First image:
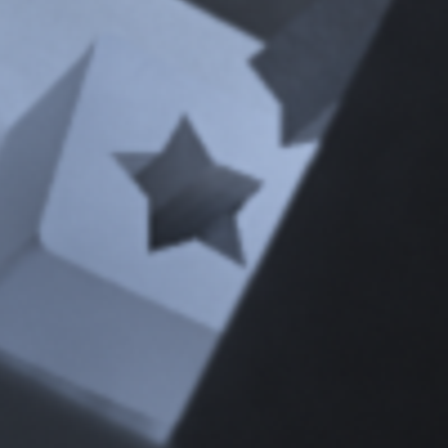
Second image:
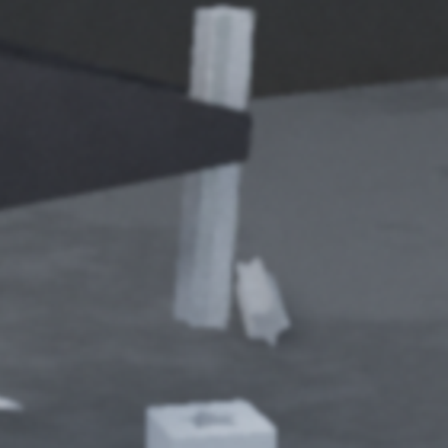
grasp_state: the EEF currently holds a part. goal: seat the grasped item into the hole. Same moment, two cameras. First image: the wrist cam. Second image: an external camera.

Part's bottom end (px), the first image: [314, 102]
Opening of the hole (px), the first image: [191, 193]
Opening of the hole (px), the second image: [209, 419]
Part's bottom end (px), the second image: [203, 321]
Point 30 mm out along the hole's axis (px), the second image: [210, 261]
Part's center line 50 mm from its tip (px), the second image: [225, 48]
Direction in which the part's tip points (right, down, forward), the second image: [-0.08, 0.94, 0.34]
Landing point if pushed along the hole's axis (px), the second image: [202, 419]
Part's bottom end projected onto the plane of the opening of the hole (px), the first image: [186, 207]

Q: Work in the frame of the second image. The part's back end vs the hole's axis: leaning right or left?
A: Right

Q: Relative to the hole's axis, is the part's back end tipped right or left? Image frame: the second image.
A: Right
